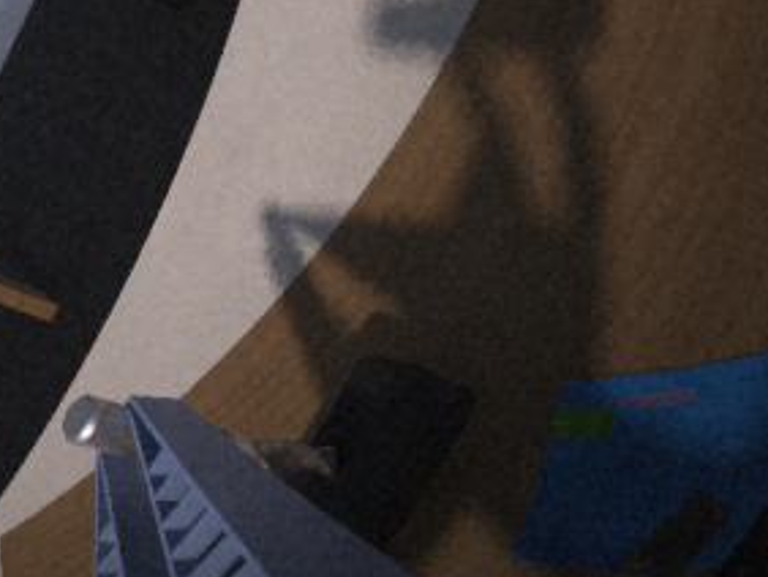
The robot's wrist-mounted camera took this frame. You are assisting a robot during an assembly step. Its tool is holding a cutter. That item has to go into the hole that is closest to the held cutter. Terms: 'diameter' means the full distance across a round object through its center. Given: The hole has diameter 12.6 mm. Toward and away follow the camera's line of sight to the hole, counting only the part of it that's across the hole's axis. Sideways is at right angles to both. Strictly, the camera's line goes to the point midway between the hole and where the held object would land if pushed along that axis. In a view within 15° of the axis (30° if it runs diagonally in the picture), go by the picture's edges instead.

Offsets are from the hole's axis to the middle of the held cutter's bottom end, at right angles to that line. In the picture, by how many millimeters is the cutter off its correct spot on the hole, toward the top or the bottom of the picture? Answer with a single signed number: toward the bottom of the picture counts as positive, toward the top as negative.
+2.9 mm
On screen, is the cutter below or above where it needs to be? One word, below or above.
below
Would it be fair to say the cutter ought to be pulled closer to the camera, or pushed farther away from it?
pushed
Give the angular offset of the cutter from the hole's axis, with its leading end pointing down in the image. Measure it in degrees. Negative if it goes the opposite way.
1
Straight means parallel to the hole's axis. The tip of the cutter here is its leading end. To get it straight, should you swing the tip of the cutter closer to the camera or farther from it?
closer
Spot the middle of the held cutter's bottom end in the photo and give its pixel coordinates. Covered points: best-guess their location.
(330, 463)
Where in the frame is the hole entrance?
(336, 454)
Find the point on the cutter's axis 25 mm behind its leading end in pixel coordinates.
(282, 458)
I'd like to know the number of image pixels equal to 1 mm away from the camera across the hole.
2.4
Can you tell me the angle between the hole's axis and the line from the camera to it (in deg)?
36
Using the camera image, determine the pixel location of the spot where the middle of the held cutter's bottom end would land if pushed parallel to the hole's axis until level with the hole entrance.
(344, 463)
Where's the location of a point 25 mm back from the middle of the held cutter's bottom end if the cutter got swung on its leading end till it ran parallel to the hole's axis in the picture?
(279, 460)
